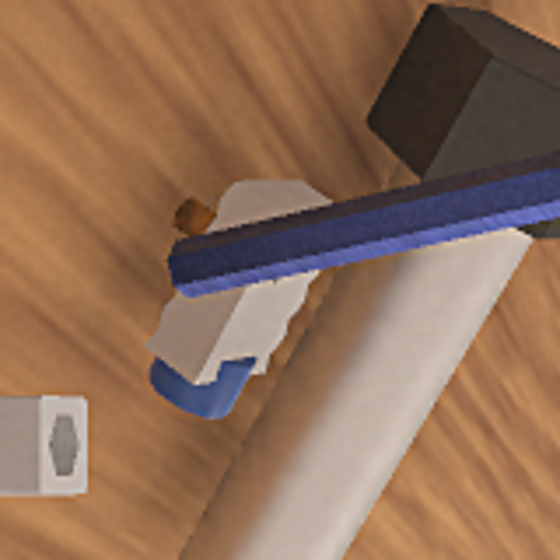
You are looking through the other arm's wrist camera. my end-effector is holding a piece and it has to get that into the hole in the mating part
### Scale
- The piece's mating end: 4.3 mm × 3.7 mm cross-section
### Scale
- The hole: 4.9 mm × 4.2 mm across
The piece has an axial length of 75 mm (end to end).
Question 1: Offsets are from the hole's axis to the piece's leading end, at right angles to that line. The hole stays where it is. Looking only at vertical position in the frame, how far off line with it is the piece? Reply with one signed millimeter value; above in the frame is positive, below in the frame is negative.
+12.3 mm
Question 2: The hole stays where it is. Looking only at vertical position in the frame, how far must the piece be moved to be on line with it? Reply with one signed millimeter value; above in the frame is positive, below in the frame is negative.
-12.3 mm
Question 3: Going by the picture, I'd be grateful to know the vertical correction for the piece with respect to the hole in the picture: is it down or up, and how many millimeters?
Down, 12.3 mm
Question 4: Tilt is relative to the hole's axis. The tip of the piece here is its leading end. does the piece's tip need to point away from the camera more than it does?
no
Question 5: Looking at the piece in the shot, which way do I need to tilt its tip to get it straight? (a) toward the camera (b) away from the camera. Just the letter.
a
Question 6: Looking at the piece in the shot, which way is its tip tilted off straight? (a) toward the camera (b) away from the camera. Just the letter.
b
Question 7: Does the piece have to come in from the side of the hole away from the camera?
Yes
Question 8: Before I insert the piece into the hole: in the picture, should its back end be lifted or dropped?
Dropped
